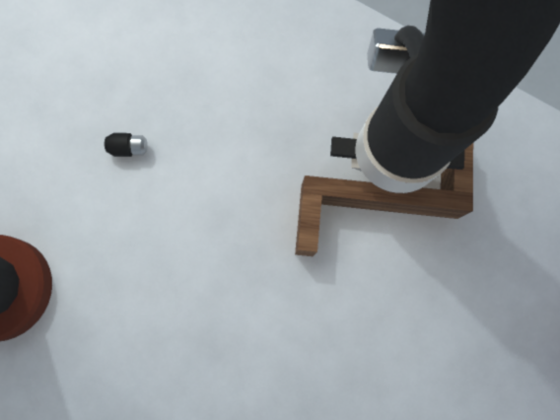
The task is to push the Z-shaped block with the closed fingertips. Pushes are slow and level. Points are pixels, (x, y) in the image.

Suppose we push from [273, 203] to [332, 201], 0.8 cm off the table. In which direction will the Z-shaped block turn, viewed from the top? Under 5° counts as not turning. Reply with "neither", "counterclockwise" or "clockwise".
neither

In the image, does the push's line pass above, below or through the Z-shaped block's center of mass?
Through it

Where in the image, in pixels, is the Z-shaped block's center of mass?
[383, 197]
